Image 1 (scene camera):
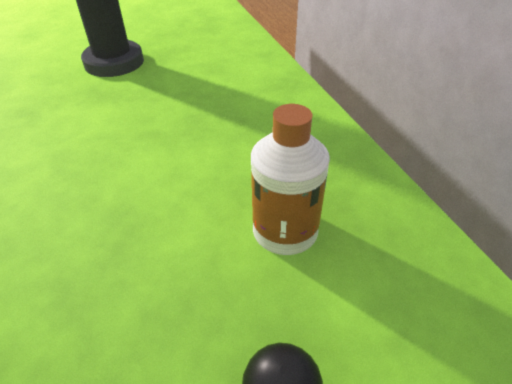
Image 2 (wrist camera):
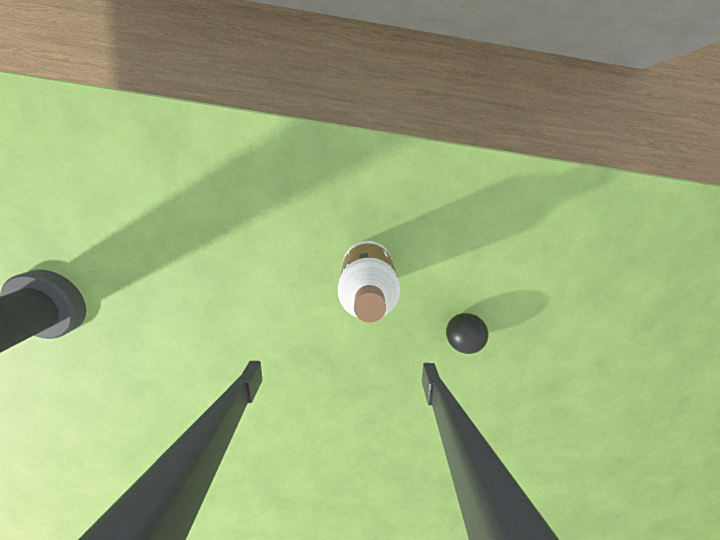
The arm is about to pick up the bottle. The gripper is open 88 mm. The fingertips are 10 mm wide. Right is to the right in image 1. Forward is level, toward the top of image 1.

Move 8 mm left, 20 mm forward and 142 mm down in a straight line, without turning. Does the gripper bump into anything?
Yes
